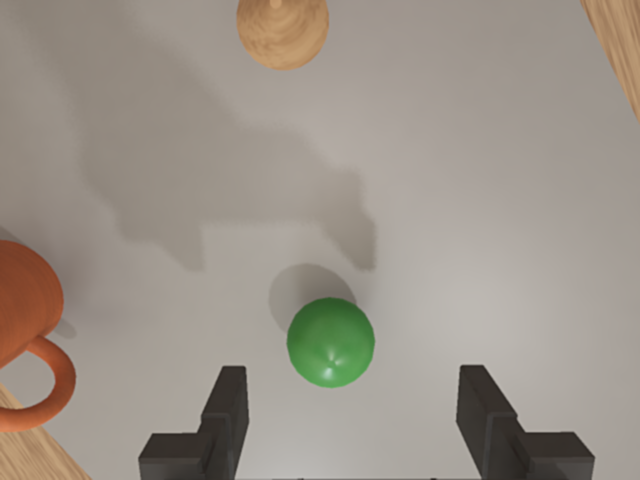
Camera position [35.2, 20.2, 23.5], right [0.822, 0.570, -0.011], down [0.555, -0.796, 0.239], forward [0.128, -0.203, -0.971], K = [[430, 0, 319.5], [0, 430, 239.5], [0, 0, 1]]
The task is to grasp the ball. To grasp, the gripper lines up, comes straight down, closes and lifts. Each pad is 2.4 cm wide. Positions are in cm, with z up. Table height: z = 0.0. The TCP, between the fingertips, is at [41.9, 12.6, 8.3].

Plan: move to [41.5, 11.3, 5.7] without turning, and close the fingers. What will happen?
The fingers miss it, and close on air.
